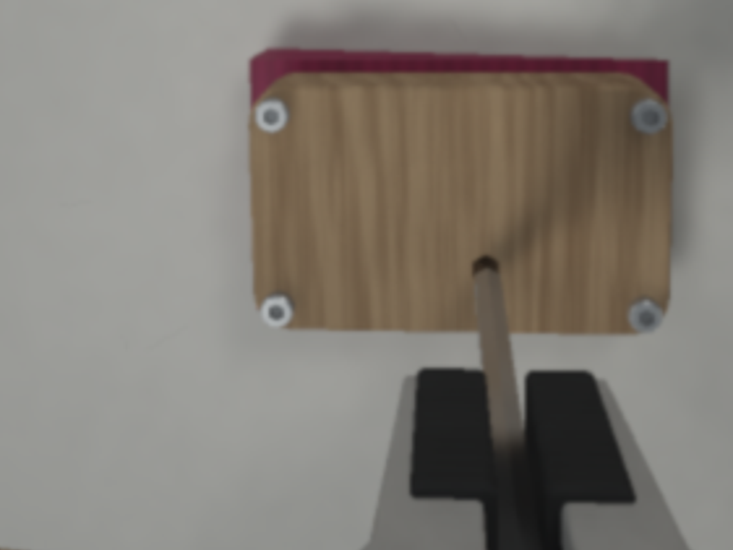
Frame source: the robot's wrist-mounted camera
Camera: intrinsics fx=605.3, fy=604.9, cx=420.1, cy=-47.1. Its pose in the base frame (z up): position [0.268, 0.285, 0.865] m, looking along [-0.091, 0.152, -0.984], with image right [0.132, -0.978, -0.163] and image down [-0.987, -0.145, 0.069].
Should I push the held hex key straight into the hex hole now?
Yes. It's lined up and straight, so slide it straight in.
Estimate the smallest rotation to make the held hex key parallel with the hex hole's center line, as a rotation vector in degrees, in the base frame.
[0, 0, 0]
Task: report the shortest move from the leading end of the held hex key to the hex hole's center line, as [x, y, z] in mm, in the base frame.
[0.0, 0.0, 0.0]
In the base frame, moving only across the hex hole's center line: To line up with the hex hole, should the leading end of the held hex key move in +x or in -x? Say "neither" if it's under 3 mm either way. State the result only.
neither
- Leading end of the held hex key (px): [487, 281]
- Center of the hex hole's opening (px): [486, 269]
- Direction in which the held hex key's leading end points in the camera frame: [0.04, -0.07, 1.00]
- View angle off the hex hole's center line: 31.7°
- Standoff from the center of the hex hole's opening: 3.8 mm
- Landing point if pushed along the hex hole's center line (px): [486, 269]
